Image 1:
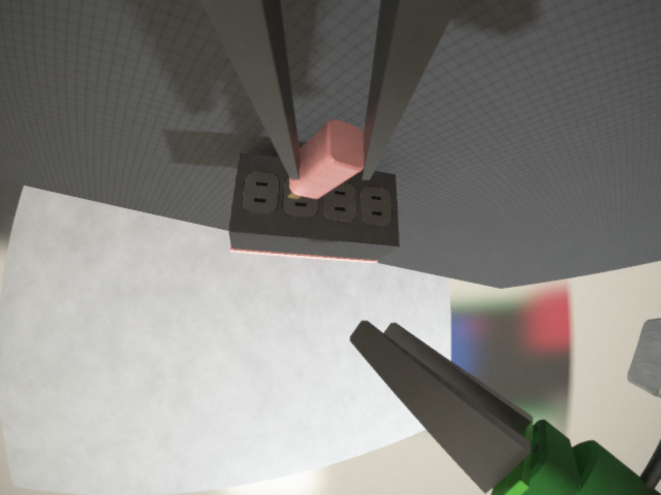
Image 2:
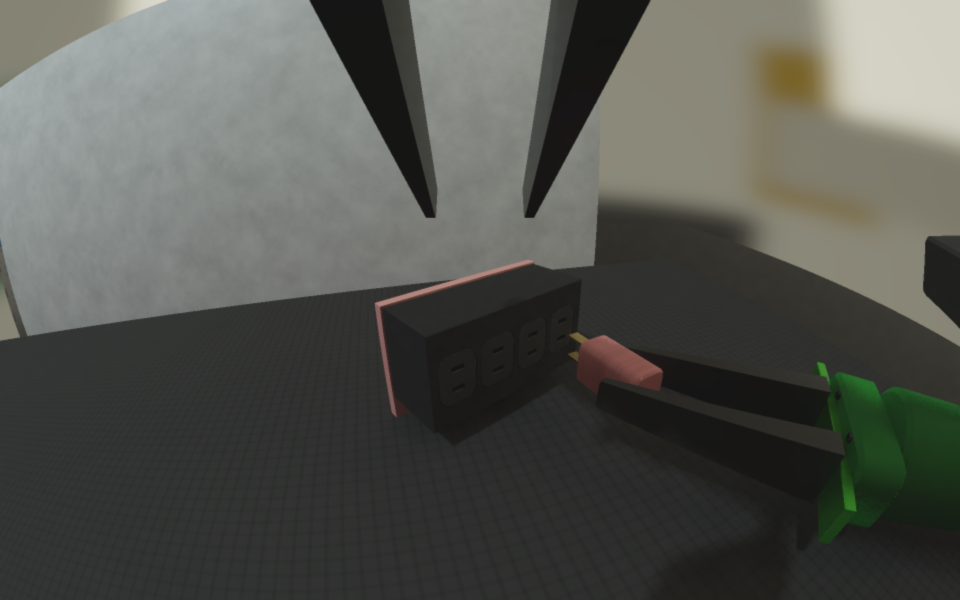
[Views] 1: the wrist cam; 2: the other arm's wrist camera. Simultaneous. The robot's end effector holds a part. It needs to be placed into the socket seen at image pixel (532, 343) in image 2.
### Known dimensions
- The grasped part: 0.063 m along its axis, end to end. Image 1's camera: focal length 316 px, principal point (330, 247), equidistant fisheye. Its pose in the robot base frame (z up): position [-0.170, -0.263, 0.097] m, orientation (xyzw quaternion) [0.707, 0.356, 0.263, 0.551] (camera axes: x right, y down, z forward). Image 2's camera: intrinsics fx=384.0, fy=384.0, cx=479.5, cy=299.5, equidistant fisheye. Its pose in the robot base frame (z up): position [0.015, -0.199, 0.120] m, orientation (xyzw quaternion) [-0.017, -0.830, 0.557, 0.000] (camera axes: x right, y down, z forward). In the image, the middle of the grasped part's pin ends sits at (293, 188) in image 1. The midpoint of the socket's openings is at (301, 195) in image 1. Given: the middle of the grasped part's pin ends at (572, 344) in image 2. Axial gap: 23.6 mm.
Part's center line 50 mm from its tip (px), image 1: (333, 154)
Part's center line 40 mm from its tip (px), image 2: (616, 375)
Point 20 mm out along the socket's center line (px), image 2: (557, 355)
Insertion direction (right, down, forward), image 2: [-0.64, -0.28, 0.72]
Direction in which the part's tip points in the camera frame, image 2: [-0.41, -0.32, 0.86]
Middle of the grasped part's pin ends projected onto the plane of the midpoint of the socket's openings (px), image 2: (542, 331)
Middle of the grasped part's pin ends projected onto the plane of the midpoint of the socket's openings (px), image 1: (288, 202)

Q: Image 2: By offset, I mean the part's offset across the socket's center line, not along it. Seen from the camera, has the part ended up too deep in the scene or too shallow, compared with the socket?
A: Too deep

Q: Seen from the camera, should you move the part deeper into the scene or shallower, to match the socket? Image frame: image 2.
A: Shallower

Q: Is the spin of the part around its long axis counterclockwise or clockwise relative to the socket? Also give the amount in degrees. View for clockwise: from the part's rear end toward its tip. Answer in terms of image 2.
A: Counterclockwise, 1°

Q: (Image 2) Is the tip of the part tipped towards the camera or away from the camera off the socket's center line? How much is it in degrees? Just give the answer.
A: Away, 14°

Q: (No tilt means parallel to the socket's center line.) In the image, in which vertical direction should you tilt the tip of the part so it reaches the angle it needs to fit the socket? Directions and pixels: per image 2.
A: Down

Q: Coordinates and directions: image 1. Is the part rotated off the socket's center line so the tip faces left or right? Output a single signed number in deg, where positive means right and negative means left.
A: -16

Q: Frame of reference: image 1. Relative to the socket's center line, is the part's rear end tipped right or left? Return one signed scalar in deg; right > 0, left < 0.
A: 16
